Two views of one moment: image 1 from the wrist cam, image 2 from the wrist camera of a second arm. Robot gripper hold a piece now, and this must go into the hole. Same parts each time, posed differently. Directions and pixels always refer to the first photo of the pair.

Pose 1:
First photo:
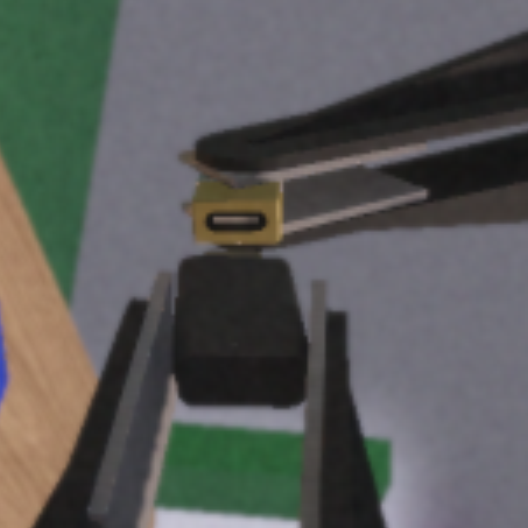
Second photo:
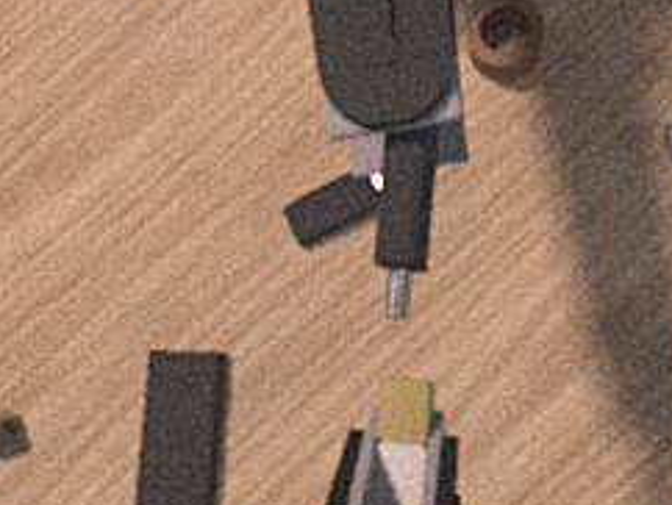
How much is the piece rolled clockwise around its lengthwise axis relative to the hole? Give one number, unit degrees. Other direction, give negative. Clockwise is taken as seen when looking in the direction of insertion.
3

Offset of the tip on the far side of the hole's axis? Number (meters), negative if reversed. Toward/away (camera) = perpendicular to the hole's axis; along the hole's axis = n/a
0.0023

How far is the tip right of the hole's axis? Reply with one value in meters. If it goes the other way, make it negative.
0.0004

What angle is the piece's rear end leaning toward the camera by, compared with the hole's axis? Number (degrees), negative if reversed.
3
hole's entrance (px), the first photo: (235, 221)
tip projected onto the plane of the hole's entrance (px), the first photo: (236, 237)

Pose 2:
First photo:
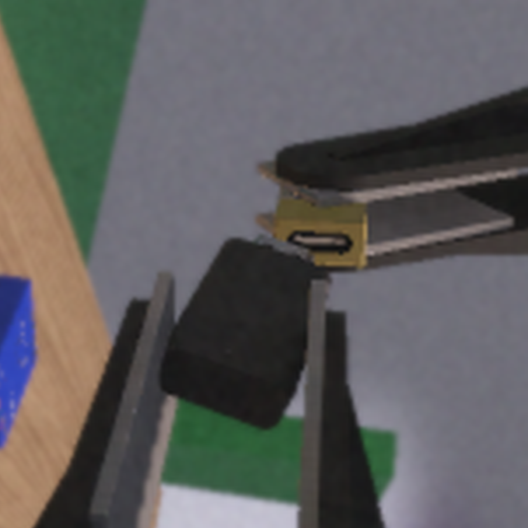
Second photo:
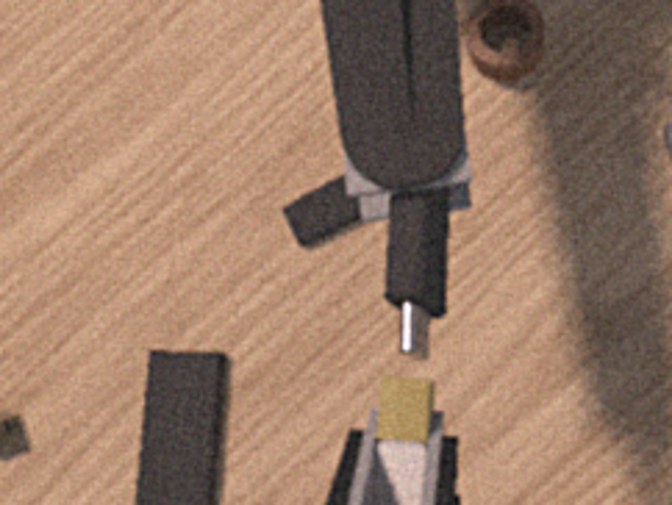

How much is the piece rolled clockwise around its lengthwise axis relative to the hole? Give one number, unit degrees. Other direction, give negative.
14

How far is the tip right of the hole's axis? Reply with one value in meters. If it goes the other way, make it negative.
-0.0046

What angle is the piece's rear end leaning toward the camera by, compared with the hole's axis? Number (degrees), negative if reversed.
-2
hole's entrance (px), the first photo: (319, 242)
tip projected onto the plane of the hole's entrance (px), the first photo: (285, 240)

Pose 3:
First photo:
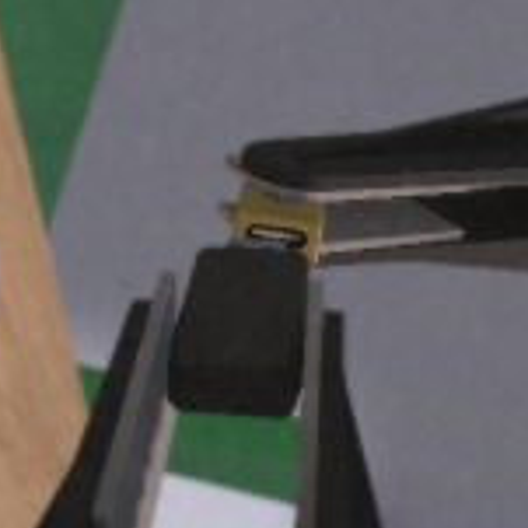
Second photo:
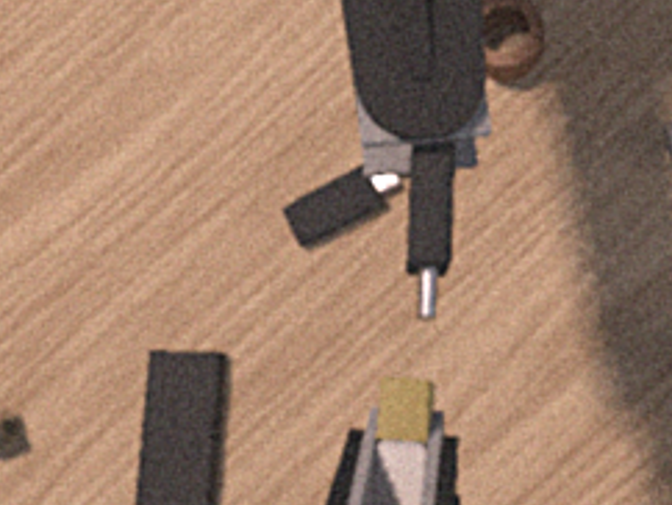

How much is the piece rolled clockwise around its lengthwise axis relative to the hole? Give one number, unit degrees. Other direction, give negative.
-6

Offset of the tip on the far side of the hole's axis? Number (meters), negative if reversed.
-0.0016

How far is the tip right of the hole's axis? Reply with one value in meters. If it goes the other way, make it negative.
-0.0024

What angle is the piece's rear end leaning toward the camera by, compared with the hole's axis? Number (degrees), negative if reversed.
-1
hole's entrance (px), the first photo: (276, 236)
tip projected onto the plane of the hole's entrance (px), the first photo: (261, 223)

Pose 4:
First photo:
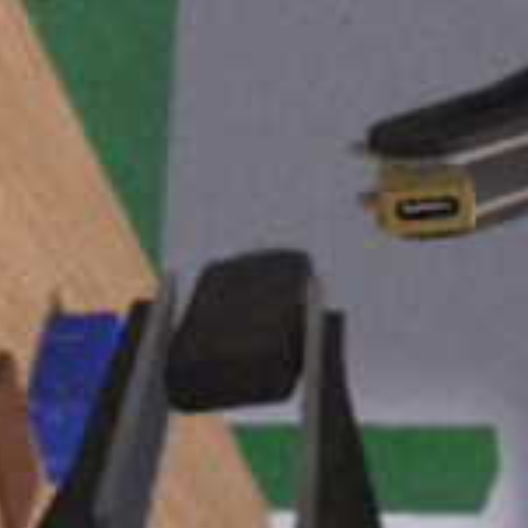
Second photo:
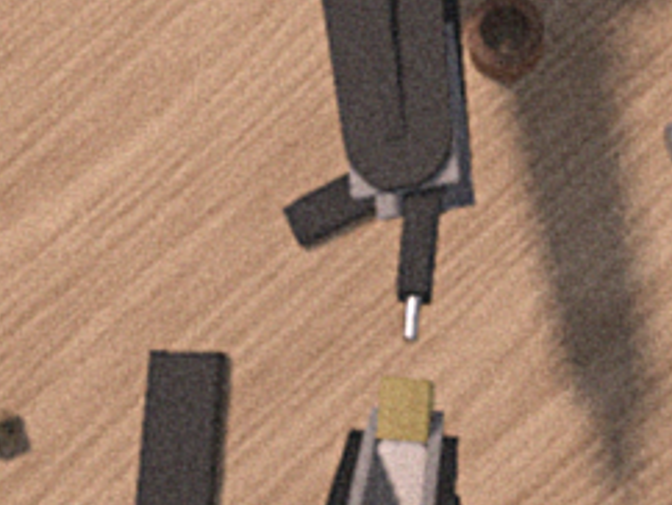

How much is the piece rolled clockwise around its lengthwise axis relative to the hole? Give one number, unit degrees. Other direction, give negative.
-4

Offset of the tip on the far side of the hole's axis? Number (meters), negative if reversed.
0.0044

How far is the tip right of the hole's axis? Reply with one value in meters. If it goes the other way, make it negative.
-0.0222

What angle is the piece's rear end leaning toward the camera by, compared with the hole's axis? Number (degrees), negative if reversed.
2
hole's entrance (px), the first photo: (427, 208)
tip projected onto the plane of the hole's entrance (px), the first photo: (267, 238)
